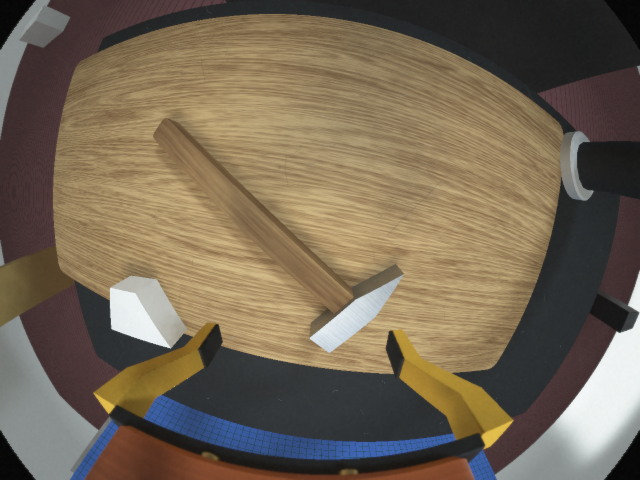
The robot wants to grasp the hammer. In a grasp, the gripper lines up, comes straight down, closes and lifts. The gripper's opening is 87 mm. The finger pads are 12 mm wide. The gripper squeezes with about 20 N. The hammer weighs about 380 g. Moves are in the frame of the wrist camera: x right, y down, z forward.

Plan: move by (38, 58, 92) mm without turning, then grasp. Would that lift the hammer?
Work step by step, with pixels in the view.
Open fingertips: (304, 353) and (394, 352)
Their height above the table: 12 mm
Way in: clear.
Between the pads: nothing. They close 7 mm to the side of it.
Answer: No
